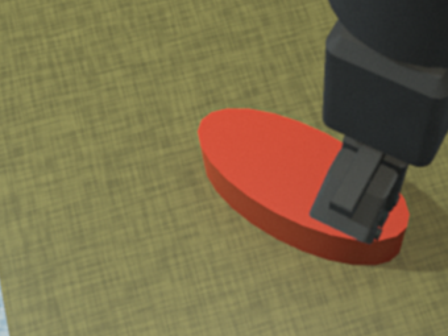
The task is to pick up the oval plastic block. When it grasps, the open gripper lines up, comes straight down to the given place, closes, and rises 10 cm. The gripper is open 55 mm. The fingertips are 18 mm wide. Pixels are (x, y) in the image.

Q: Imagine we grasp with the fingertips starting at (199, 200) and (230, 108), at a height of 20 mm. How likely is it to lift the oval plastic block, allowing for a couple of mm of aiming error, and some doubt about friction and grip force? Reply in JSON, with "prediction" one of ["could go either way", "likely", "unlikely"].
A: {"prediction": "could go either way"}
